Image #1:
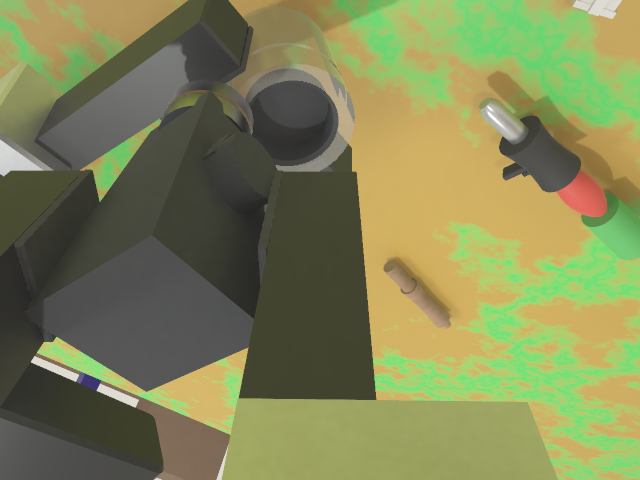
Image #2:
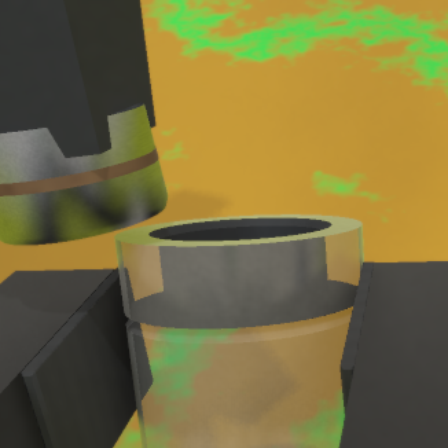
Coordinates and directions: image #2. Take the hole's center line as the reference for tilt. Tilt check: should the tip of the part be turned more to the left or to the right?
left
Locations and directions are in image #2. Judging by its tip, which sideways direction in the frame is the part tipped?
Right
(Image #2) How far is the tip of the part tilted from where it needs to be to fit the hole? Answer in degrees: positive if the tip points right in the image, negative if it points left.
+7.9°
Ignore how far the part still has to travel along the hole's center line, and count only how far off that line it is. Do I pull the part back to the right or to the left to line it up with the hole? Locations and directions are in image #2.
right
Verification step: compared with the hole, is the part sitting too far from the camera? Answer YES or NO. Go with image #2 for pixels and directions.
NO
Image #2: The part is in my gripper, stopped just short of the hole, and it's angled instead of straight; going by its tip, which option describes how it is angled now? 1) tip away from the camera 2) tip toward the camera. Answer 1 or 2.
1
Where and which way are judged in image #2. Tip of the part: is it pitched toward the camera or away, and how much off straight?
Away, 7.0°
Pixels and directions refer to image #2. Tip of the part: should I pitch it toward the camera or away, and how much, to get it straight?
Toward, 7.0°
